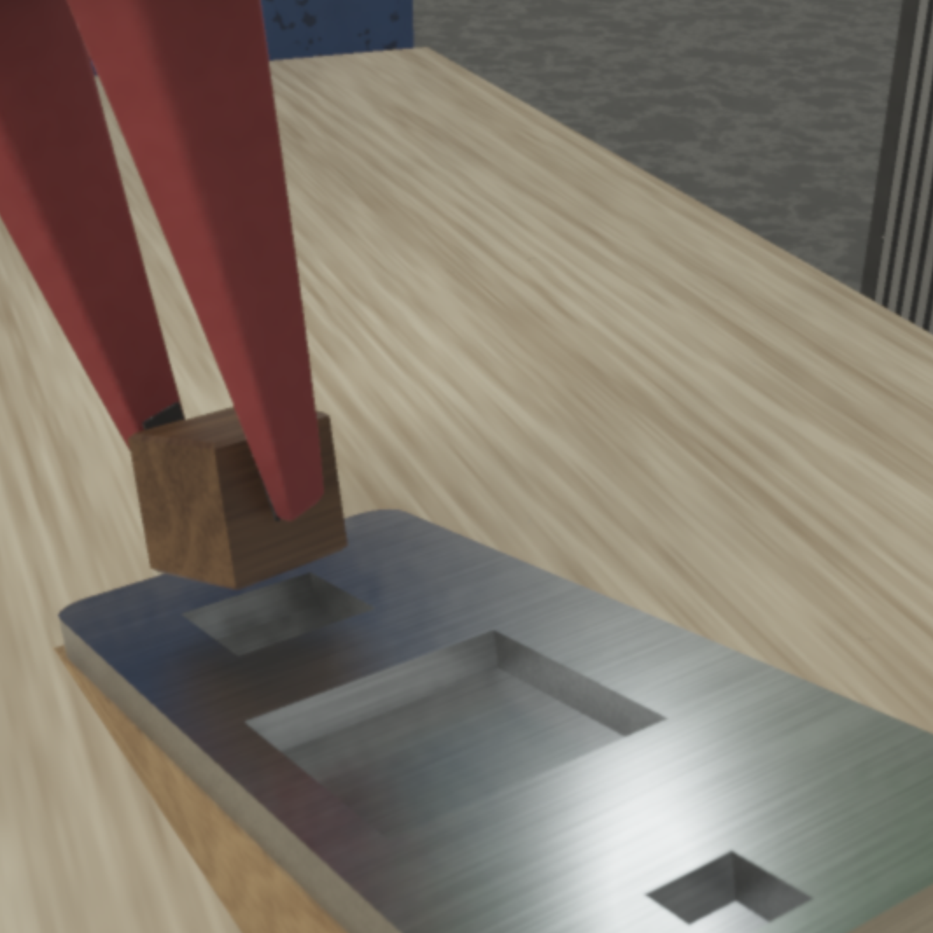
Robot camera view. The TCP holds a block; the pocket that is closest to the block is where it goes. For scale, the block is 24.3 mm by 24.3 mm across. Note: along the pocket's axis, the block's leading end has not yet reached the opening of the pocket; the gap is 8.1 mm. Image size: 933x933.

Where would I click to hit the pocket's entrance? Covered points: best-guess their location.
(276, 611)
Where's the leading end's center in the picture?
(249, 561)
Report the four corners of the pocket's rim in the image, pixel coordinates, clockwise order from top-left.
(180, 614), (310, 572), (376, 608), (238, 656)
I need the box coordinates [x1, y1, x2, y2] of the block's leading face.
[157, 535, 341, 590]
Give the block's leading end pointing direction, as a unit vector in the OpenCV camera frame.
[0.11, 0.97, 0.23]
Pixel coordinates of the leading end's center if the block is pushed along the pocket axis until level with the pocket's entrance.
(257, 604)
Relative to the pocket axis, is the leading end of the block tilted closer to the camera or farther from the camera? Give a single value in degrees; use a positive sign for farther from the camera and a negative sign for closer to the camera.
-3
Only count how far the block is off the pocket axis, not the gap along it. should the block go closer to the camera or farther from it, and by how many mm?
closer to the camera, 4.8 mm
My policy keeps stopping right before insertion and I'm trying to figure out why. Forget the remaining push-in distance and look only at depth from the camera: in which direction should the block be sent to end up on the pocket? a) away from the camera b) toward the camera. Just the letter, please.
b
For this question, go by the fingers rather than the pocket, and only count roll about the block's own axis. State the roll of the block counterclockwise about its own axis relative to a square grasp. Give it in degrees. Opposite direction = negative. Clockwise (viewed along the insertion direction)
-5
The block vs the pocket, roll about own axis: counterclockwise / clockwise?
Counterclockwise
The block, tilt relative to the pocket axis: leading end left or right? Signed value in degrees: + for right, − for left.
-1
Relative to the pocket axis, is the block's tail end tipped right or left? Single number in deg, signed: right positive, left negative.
+1
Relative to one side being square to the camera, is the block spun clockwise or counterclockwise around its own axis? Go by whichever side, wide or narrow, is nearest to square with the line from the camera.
Counterclockwise
